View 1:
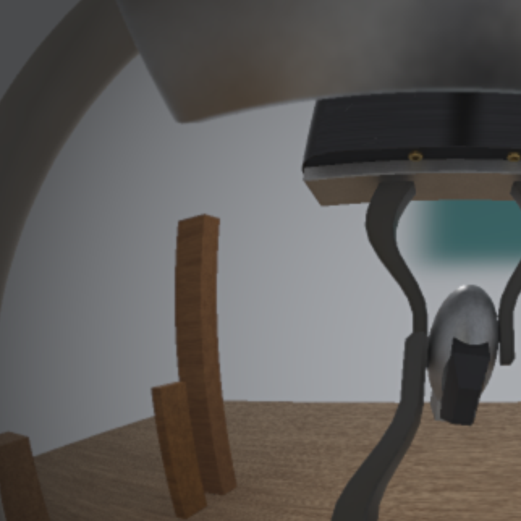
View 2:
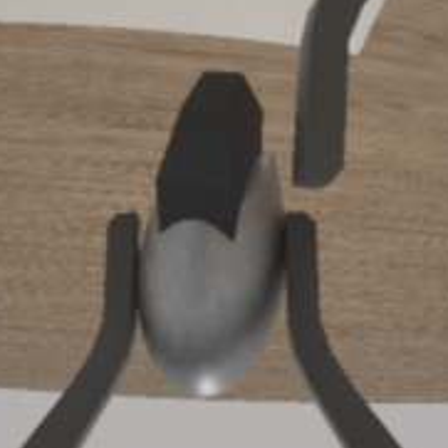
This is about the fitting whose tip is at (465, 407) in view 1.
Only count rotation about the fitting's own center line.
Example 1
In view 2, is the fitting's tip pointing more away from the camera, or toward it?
Toward

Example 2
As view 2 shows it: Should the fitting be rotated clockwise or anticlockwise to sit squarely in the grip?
Anticlockwise

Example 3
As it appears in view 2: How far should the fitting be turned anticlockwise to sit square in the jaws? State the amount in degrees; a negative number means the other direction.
12

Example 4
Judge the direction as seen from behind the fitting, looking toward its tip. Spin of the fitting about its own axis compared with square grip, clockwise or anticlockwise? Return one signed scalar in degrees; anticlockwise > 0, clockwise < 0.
12

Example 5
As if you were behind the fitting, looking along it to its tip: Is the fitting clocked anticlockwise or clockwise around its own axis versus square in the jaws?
Anticlockwise
